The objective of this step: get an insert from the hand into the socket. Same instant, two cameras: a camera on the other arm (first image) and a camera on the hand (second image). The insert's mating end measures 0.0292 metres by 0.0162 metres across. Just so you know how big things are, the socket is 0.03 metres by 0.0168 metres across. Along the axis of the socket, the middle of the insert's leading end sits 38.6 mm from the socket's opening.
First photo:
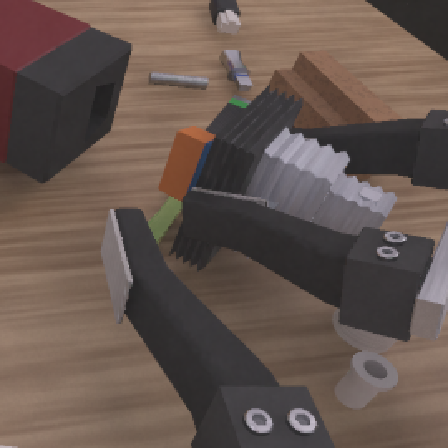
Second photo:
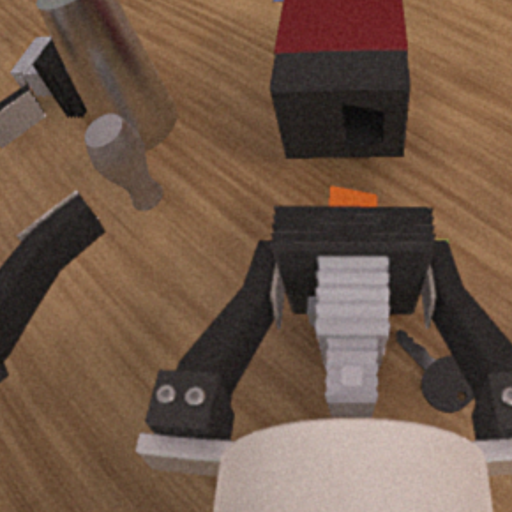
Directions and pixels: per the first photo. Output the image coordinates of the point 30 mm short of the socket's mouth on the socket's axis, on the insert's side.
(162, 138)
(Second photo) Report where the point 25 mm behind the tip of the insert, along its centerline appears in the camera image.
(353, 269)
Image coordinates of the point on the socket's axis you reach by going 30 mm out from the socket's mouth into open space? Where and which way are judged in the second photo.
(364, 188)
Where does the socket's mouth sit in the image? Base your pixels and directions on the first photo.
(100, 108)
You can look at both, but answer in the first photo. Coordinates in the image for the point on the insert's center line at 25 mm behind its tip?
(235, 180)
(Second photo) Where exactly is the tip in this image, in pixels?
(353, 207)
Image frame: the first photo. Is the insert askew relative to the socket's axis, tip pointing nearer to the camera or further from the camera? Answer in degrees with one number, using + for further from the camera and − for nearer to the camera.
1
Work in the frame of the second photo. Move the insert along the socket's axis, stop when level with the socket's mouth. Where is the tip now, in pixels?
(354, 128)
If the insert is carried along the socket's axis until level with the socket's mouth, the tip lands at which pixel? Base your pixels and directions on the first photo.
(95, 112)
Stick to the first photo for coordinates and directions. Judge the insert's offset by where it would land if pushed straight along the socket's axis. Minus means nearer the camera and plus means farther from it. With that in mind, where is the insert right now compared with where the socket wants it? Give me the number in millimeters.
-3 mm
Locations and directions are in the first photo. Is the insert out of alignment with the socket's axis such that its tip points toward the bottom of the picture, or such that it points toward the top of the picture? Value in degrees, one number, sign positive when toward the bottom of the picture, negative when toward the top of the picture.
1
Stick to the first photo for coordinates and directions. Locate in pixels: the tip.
(176, 152)
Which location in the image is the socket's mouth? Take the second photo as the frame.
(363, 127)
